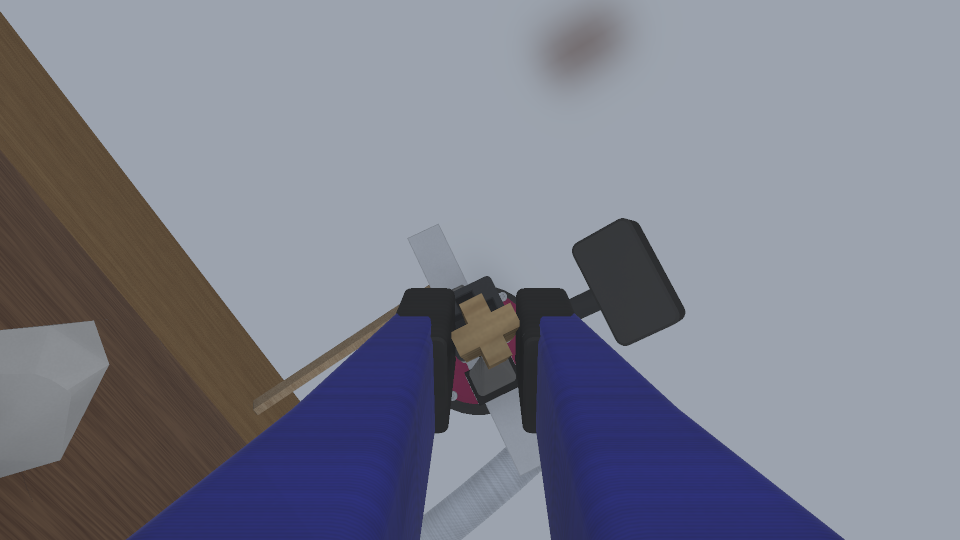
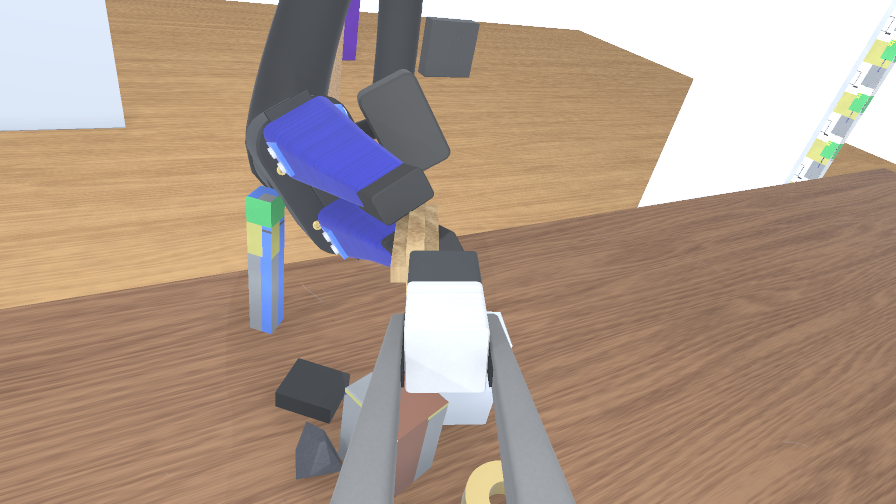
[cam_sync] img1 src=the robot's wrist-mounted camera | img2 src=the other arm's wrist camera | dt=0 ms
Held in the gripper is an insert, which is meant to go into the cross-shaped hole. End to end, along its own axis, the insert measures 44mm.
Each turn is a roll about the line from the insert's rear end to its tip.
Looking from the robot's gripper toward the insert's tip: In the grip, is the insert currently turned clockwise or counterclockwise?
counterclockwise
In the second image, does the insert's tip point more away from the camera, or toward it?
toward
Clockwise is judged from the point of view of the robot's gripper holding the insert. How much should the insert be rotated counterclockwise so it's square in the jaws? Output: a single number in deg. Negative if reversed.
-27
